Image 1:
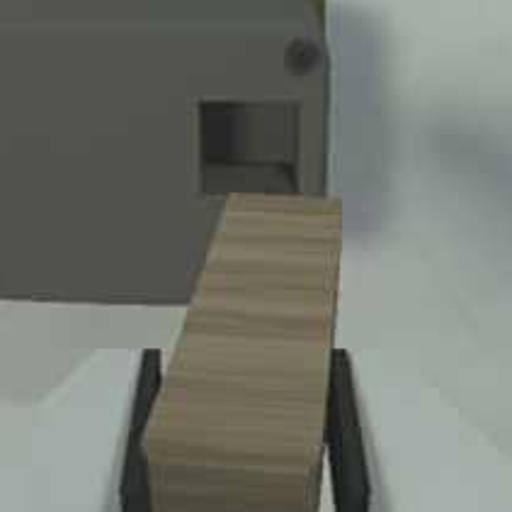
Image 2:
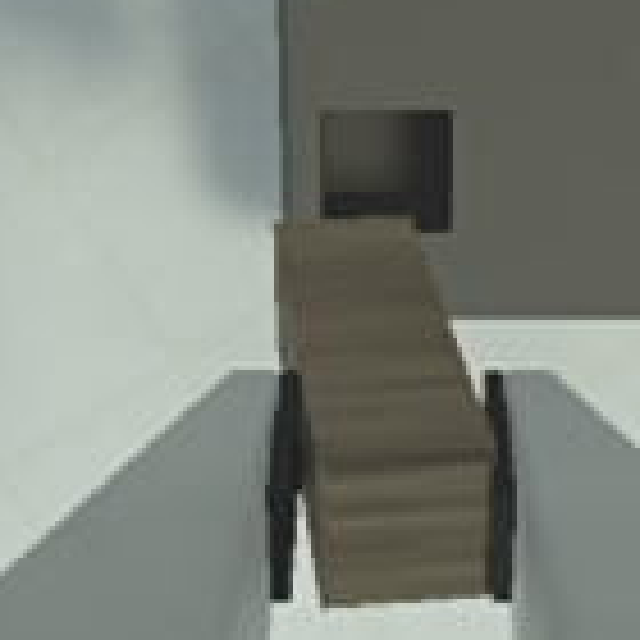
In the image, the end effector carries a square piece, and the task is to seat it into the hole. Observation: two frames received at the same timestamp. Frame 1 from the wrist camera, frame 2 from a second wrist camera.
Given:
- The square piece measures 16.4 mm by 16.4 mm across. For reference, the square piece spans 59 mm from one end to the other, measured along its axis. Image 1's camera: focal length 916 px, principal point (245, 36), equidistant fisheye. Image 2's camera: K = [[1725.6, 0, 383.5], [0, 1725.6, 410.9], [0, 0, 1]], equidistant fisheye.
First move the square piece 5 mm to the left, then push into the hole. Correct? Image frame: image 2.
No. That move goes the wrong way. Tilt the square piece's rear end 7.5° to the left, pivoting on its tip. Shift the square piece 5 mm to the right. Then push it straight in.
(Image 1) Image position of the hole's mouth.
(249, 149)
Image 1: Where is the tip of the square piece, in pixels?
(285, 242)
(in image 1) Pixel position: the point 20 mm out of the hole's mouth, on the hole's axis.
(249, 193)
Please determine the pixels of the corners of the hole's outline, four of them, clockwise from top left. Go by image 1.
(198, 101), (300, 101), (298, 194), (199, 194)
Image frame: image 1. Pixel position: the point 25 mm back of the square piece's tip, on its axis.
(267, 334)
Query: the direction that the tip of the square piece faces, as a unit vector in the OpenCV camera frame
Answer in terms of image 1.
[0.13, -0.25, 0.96]
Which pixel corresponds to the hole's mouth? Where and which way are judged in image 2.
(386, 172)
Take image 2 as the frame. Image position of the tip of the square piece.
(341, 278)
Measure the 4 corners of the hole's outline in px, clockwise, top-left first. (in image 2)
(319, 110), (453, 110), (451, 233), (321, 233)
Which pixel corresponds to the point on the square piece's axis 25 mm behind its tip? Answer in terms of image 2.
(365, 370)
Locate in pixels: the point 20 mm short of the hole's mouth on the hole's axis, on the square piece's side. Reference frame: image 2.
(385, 226)
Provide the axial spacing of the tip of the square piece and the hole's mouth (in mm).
37
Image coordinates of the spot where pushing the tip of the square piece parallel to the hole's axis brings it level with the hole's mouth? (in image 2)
(348, 170)
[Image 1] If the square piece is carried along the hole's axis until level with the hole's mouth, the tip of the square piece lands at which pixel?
(277, 150)
